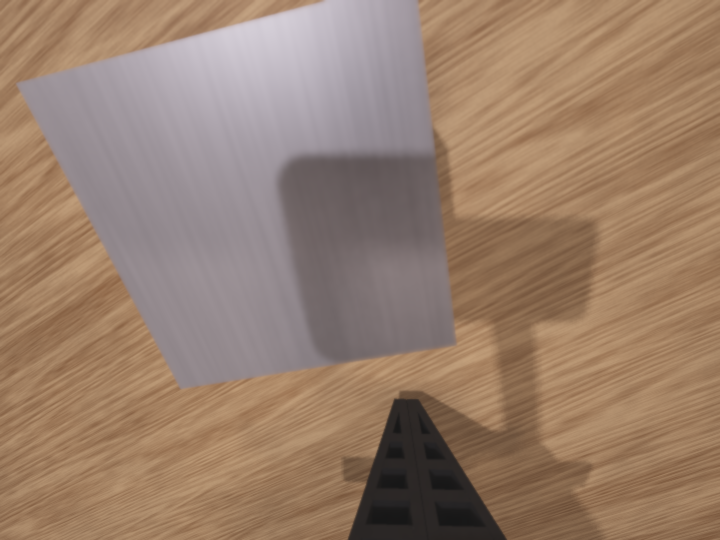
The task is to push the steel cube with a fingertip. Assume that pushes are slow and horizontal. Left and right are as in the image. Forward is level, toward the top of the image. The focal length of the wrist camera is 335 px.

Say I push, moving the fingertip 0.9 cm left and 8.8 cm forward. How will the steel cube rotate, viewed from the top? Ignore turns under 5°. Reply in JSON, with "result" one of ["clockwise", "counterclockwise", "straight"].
{"result": "counterclockwise"}

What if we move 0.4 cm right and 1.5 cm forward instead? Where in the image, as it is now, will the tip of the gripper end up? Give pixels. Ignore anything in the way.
(416, 385)
